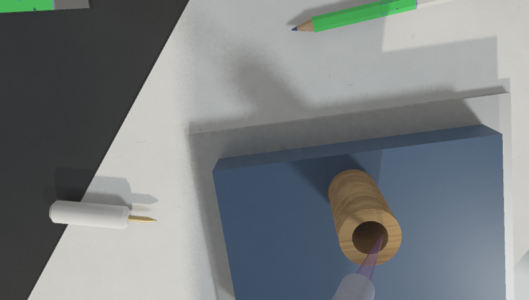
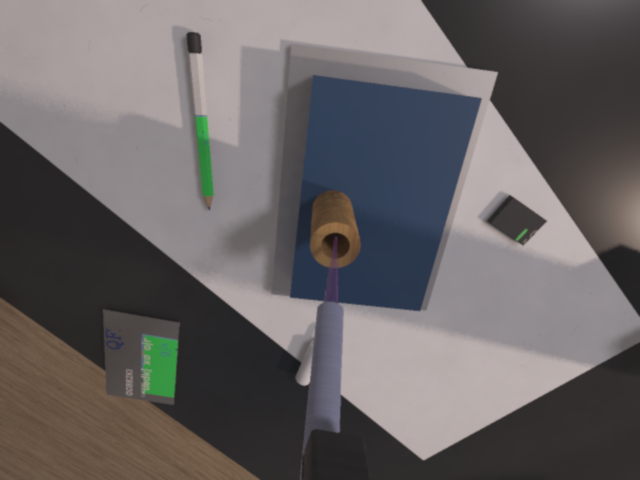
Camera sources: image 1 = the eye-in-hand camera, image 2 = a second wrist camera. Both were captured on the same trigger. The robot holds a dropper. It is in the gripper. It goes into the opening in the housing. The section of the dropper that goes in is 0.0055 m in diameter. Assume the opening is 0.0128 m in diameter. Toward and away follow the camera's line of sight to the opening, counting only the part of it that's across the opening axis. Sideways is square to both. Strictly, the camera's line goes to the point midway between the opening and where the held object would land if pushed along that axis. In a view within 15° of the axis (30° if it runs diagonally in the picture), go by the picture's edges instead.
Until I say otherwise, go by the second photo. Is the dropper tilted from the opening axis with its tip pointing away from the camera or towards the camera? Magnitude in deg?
20° towards

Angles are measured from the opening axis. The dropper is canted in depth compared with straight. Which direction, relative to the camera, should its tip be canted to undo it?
Away from the camera

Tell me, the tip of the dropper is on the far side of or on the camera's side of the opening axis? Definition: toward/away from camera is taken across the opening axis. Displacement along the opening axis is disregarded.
camera's side

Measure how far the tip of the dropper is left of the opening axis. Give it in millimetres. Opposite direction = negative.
-0.4

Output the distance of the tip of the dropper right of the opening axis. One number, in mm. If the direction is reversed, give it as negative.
0.4

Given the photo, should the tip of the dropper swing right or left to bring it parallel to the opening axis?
left
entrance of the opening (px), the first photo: [370, 237]
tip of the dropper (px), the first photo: [382, 235]
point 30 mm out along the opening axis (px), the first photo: [387, 282]
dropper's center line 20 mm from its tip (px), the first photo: [370, 261]
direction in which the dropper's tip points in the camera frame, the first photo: [0.40, -0.25, 0.88]
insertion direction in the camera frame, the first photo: [0.04, -0.25, 0.97]
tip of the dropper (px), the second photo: [335, 237]
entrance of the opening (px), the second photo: [335, 245]
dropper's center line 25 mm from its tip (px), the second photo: [332, 283]
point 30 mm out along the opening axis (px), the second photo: [338, 281]
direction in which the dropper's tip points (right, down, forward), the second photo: [0.08, -0.71, 0.70]
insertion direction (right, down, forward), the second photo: [0.00, -0.42, 0.91]
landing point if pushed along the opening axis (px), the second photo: [335, 237]
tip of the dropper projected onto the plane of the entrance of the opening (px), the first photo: [382, 235]
